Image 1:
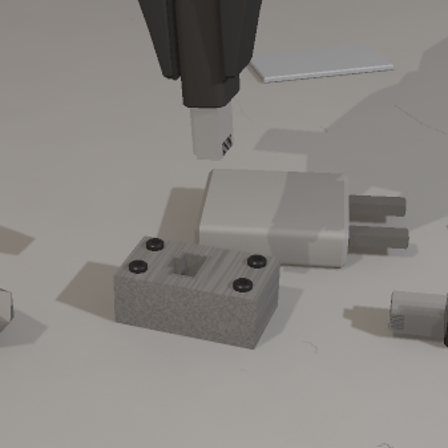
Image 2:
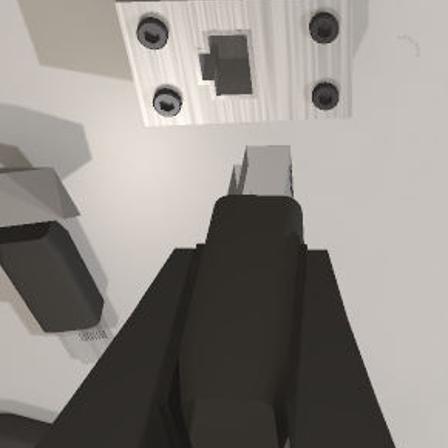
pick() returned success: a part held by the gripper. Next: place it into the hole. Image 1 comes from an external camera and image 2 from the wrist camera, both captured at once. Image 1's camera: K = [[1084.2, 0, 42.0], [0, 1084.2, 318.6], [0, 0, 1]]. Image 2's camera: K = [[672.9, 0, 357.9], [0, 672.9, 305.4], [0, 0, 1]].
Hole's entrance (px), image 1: (189,265)
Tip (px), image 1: (215,152)
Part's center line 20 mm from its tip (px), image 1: (210,80)
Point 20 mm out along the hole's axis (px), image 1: (189,203)
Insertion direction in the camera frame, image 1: [0.06, 0.84, 0.54]
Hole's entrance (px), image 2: (230,65)
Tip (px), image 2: (271,177)
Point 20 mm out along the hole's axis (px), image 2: (228,123)
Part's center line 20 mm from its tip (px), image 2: (258,262)
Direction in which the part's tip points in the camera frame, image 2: [0.00, -0.72, 0.70]
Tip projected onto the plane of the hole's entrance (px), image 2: (267,63)
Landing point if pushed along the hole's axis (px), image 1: (213,268)

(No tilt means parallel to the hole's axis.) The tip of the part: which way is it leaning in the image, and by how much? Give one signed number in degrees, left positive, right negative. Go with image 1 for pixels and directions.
-5°

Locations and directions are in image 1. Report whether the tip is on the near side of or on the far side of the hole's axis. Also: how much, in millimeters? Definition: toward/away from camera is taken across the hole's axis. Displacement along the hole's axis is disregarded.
1.9 mm to the near side

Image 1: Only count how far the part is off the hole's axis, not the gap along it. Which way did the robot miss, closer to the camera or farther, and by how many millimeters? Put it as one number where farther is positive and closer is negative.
-1.9 mm

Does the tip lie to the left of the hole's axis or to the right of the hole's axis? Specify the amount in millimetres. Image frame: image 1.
6.8 mm right

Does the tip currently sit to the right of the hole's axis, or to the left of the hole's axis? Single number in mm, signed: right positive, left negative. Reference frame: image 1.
+6.8

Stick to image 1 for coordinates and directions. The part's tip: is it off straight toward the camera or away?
Toward, by 4°.
